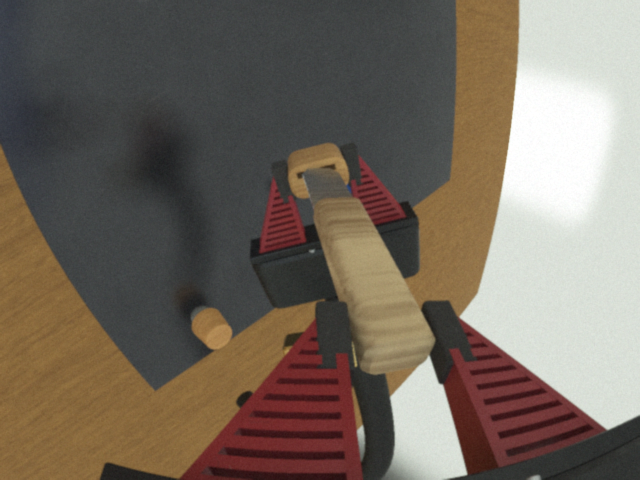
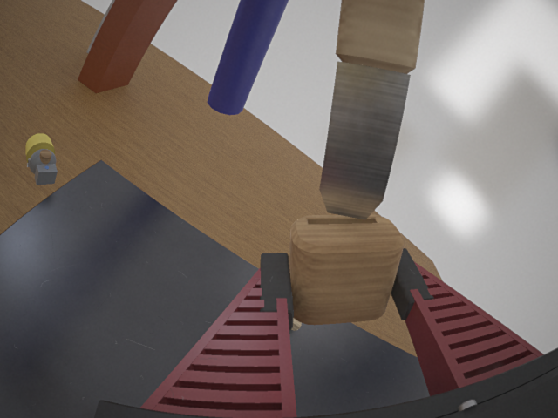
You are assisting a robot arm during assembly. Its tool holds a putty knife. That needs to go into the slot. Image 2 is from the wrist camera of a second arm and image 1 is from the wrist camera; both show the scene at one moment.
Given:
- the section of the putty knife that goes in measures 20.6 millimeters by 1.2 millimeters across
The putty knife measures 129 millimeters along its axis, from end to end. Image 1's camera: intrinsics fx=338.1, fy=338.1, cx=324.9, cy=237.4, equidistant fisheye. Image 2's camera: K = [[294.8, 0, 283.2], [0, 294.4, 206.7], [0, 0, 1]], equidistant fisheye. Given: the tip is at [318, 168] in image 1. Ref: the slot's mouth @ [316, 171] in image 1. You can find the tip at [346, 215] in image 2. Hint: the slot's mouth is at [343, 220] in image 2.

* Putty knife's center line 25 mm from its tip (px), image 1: [327, 187]
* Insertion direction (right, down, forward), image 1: [-0.11, -0.53, 0.84]
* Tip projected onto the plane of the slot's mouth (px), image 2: [346, 217]

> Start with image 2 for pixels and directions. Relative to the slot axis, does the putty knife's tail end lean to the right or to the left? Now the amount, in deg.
5° right

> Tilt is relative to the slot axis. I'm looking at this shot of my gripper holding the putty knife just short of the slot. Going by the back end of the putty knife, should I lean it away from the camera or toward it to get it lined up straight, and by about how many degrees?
Away from the camera, 3°

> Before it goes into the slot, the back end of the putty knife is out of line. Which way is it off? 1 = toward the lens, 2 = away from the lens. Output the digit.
1
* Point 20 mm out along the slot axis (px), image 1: [319, 185]

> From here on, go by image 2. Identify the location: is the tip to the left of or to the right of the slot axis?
Right
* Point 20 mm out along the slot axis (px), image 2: [349, 160]

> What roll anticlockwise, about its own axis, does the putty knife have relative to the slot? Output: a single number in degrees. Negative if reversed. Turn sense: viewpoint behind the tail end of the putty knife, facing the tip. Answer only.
-15

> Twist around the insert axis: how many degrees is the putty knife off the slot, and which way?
15°, clockwise
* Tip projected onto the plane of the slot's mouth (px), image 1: [318, 168]
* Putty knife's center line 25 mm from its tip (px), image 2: [361, 142]

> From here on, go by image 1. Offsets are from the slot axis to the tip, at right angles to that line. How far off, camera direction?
2 mm too close to the camera.
